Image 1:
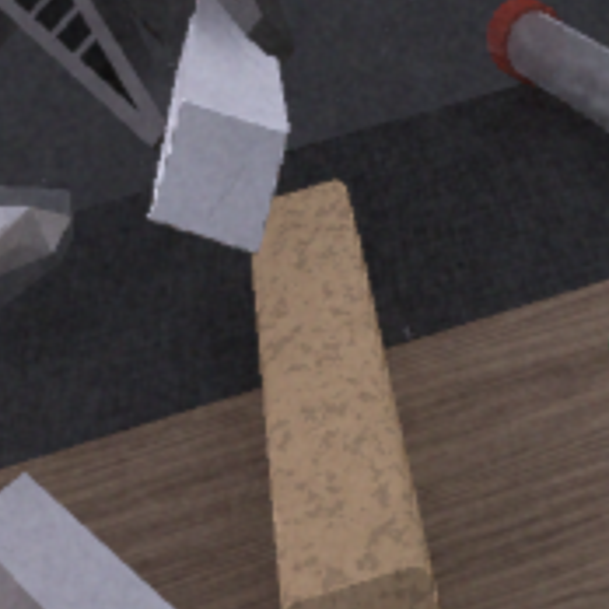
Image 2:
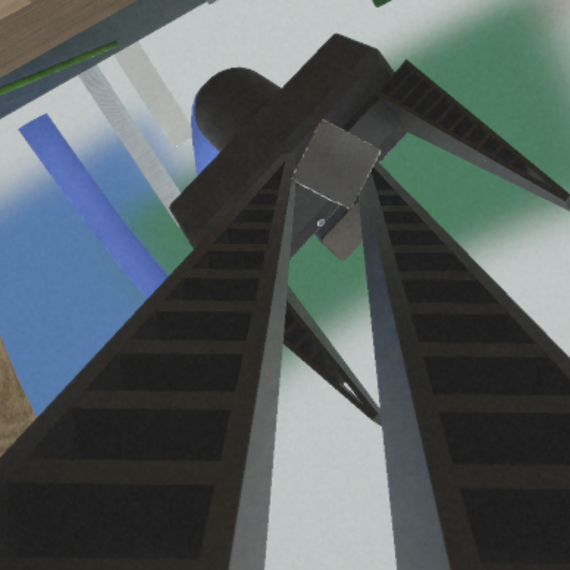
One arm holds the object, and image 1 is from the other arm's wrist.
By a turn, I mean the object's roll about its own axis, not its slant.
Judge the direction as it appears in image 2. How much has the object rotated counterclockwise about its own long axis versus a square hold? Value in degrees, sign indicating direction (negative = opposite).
-27
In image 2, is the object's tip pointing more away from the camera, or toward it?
Away
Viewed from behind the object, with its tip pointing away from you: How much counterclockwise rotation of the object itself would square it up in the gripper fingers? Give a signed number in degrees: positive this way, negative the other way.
27
